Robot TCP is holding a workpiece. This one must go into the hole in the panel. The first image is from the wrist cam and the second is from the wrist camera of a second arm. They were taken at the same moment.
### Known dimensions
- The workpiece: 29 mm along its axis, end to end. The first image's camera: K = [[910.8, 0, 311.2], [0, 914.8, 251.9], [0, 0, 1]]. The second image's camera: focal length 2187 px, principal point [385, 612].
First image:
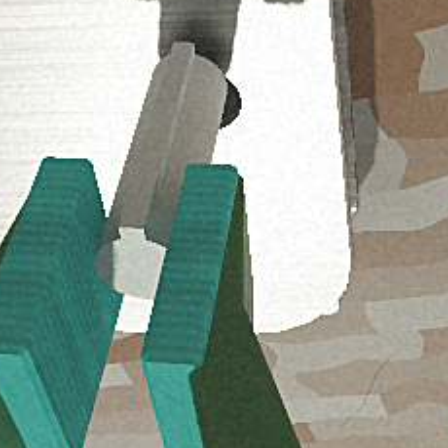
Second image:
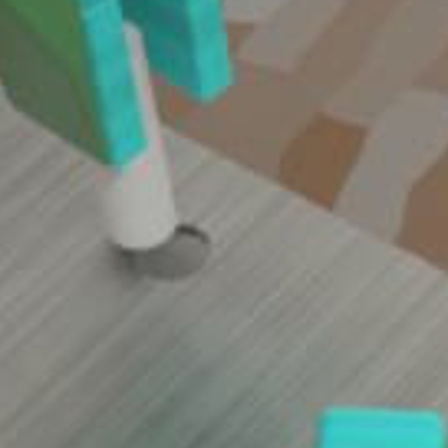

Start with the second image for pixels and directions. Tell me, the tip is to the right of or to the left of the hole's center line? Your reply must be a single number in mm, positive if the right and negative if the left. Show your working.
Tip at [140, 222], hole at [173, 252]
Gap along the axis ≈ 2.9 mm
Pushed straight in, it lands at [144, 238]
Its miss has a component of 25.4 px to the left
Scale that way ≈ 7.78 px/mm
Offset = 25.4 / 7.78 = 3.3 mm
Final answer: -3.3
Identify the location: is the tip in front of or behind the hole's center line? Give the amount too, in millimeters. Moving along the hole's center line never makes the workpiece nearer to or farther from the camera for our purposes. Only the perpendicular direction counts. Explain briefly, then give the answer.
The second image: tip at [140, 222], hole at [173, 252]
The first image: tip at [189, 84], hole at [202, 100]
Let g be the gap along the axis, d the offset away from the second image's camera, and s the offset to the right in the second image
s ≈ -3.3 mm
In the second image it looks 4.4 mm out along the axis: 0.7 g + 0.71 d + 0.01 s = 4.4
In the first image it looks -1.4 mm out along the axis: 0.65 g - 0.72 d + 0.26 s = -1.4
Solving: g = 2.9 mm, d = 3.4 mm
Final answer: 3.4 mm behind
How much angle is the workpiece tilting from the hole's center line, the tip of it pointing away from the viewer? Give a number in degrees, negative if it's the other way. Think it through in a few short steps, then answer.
If it were straight, the workpiece would be seen about 45° from end-on
It's seen about 45° from end-on
Its rear end leans 45 - 45 = 0°
Final answer: 0
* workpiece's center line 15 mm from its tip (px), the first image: [166, 170]
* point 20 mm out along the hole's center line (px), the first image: [174, 214]
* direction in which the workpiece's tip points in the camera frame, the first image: [0.08, -0.75, 0.66]
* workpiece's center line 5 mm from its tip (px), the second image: [135, 194]
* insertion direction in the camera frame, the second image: [0.06, 0.56, 0.82]
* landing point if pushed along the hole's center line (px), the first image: [193, 69]
